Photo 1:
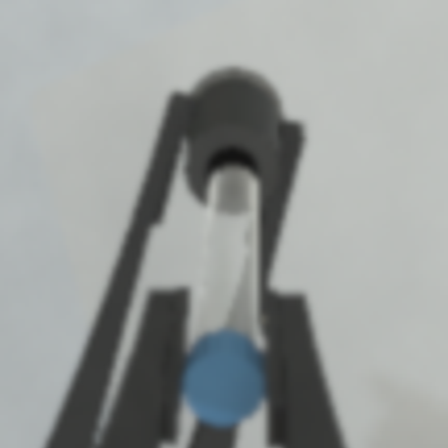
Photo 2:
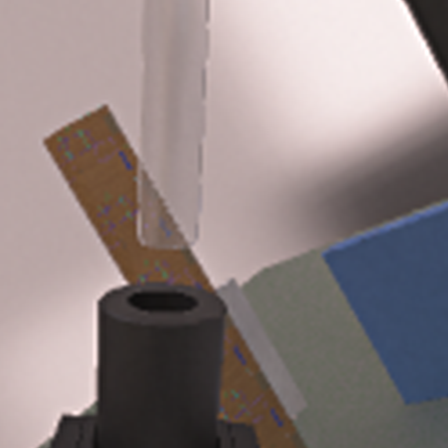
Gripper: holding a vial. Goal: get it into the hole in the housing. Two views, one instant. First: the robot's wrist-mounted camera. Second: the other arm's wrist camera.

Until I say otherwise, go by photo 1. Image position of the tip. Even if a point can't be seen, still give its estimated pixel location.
[233, 187]
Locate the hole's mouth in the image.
[231, 171]
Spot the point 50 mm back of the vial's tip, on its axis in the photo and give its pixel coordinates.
[227, 320]
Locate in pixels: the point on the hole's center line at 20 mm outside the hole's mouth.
[230, 213]
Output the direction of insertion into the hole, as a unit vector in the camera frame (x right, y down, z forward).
[0.08, -0.37, 0.92]
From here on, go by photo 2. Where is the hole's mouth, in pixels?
[162, 301]
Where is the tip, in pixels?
[167, 242]
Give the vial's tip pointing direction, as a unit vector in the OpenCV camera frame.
[-0.01, 0.93, 0.36]
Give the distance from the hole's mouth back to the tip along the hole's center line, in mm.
8.8 mm
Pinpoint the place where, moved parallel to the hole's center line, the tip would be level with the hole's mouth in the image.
[165, 300]
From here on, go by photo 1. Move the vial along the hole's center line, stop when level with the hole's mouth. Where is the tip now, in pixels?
[234, 170]
